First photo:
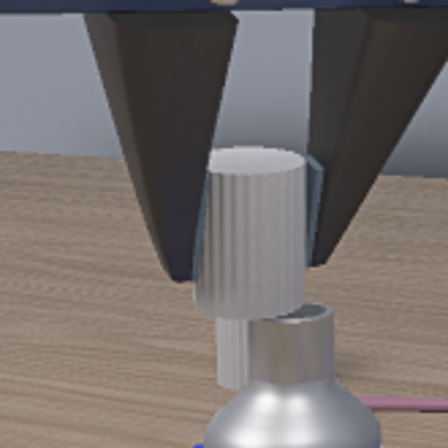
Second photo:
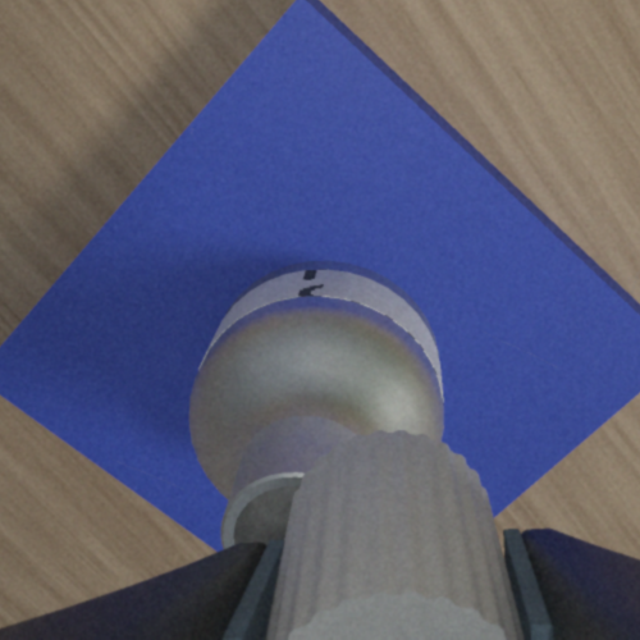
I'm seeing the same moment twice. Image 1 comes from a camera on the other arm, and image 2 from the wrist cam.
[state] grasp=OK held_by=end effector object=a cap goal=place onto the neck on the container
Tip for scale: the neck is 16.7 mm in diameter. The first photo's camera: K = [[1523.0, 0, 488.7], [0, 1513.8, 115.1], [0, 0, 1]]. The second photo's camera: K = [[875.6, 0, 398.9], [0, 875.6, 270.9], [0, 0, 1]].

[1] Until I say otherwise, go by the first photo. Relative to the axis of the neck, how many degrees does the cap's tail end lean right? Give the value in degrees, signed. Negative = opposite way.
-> 1

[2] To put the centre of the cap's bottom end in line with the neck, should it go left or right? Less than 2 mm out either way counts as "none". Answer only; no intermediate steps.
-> right

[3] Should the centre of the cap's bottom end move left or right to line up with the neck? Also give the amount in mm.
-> right, 8.0 mm

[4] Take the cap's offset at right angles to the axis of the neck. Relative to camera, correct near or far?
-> Far

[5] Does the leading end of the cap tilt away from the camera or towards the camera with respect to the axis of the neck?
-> away

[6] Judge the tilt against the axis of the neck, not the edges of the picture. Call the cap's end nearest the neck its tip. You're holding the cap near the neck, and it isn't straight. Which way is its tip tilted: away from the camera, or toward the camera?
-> away
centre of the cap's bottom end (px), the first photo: (249, 301)
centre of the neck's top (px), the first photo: (291, 310)
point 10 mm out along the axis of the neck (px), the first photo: (290, 260)
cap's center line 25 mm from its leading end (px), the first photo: (248, 174)
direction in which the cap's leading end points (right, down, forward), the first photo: [-0.03, 0.98, 0.22]
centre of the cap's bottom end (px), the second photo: (390, 523)
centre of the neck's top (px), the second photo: (295, 539)
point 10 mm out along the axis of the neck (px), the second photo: (284, 603)
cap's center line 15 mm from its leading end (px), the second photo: (393, 612)
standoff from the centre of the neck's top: 4.1 mm
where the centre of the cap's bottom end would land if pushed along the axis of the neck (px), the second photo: (391, 500)
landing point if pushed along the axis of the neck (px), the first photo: (249, 322)
